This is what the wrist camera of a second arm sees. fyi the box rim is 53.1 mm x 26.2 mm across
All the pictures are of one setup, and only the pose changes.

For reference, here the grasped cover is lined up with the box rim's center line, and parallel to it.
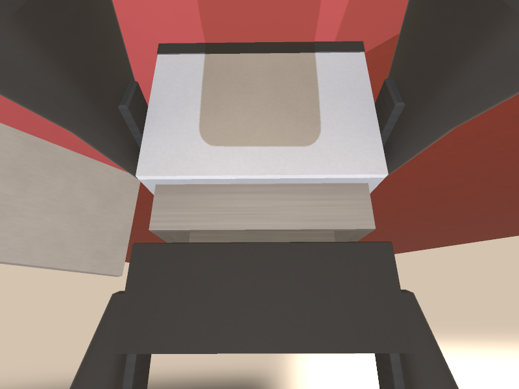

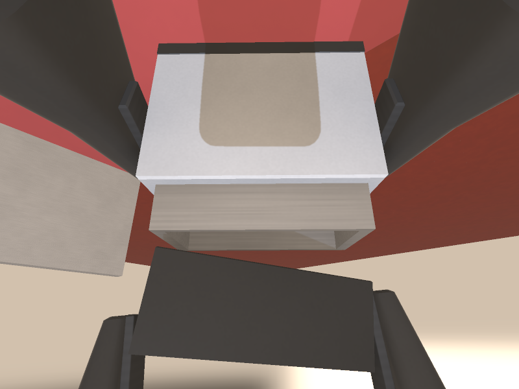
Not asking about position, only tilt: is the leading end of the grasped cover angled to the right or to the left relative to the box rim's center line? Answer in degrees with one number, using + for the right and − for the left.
7
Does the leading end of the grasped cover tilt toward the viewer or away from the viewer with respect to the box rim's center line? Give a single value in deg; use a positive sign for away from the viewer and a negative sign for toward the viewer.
-1
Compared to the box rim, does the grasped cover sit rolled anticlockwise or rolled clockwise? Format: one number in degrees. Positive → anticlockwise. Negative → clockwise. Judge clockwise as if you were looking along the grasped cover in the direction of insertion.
-18
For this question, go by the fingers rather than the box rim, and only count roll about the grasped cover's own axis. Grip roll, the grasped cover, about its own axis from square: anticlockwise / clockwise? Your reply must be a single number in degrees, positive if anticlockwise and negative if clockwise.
-17
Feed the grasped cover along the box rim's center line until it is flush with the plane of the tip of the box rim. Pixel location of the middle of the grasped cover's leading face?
(257, 248)

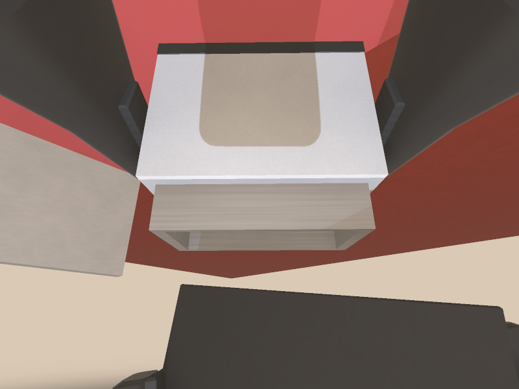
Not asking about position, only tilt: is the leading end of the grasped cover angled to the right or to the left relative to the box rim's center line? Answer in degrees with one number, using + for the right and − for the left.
6
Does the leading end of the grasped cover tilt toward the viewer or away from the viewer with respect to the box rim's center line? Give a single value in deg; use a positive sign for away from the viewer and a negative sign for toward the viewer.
2
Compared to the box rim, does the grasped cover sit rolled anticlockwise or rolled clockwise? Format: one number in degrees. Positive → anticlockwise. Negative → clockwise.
30
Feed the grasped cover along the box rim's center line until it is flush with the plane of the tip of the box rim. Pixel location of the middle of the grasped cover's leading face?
(317, 232)

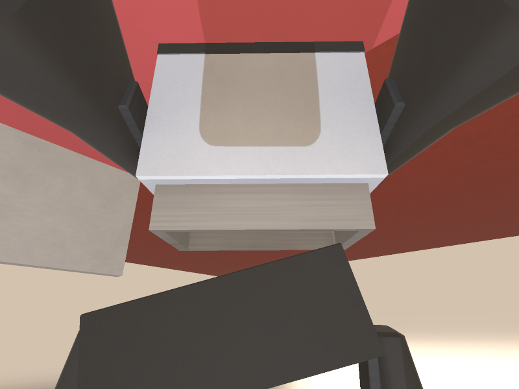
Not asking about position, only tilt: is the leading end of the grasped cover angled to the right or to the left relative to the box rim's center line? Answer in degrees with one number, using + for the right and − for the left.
-14
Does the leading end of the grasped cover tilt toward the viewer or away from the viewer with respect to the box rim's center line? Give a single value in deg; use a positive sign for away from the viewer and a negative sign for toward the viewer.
6
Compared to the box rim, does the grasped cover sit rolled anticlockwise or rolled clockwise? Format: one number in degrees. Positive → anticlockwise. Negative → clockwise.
5
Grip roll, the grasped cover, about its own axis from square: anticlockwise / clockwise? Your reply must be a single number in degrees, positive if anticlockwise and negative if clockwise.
1
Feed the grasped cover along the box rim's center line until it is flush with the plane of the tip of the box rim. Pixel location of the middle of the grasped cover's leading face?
(228, 242)

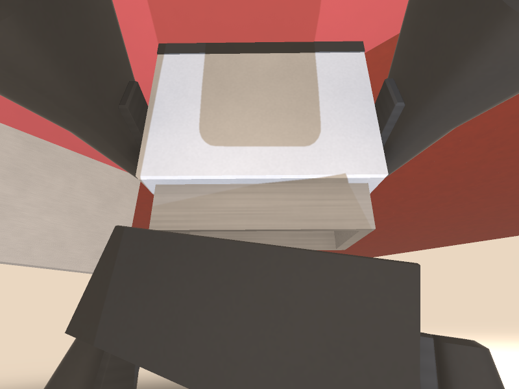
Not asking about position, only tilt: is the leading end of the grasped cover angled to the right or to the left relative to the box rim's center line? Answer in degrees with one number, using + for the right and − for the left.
14
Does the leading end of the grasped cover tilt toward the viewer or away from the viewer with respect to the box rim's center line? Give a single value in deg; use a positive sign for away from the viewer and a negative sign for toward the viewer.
2
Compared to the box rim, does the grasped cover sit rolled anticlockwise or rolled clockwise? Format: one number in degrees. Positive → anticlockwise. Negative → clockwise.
23
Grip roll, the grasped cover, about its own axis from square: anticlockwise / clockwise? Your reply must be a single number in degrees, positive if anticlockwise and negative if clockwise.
0
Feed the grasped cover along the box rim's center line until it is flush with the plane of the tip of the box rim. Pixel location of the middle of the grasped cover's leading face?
(260, 226)

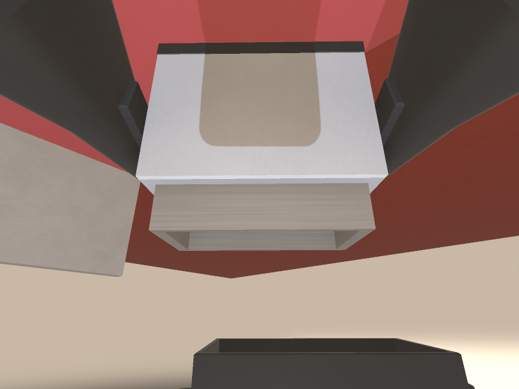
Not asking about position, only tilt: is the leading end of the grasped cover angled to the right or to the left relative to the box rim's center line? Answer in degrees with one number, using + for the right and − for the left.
0
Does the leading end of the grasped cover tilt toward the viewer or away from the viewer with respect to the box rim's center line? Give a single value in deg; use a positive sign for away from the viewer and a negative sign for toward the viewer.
0
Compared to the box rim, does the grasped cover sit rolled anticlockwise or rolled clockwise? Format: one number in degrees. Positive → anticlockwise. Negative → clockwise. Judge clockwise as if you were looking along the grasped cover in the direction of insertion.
0
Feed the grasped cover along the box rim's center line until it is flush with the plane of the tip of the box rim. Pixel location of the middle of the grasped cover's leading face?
(307, 246)

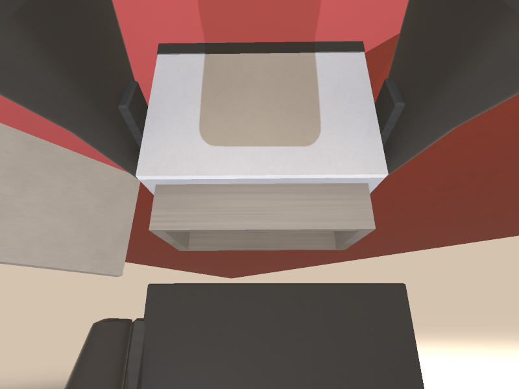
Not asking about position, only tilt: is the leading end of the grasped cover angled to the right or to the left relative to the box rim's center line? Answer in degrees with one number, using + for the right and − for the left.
0
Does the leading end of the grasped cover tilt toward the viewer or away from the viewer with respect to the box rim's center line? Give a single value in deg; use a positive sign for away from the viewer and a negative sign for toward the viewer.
-2
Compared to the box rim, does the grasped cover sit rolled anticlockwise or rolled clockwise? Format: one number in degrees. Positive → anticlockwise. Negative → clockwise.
-11
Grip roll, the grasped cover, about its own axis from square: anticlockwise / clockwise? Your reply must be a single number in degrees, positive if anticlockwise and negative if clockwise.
20
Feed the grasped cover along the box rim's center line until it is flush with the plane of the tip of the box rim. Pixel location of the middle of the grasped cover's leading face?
(270, 243)

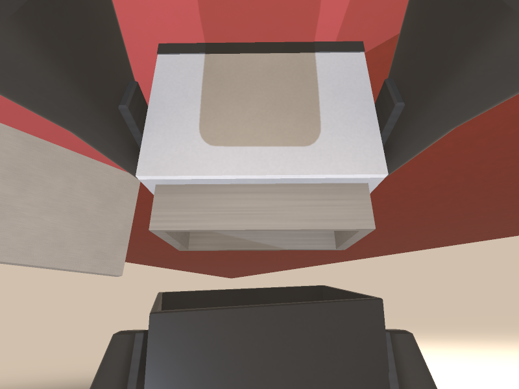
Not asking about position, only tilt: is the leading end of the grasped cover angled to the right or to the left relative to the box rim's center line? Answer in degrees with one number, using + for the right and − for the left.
0
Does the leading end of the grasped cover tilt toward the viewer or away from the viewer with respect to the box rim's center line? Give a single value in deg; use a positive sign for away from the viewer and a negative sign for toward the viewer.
-10
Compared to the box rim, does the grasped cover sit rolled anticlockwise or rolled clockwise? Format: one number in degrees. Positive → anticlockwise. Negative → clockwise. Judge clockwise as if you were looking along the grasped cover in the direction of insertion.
-17
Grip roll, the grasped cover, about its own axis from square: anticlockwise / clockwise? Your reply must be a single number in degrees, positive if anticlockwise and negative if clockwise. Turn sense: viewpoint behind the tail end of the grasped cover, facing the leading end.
-17
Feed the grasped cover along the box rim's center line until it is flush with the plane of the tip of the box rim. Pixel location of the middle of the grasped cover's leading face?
(261, 247)
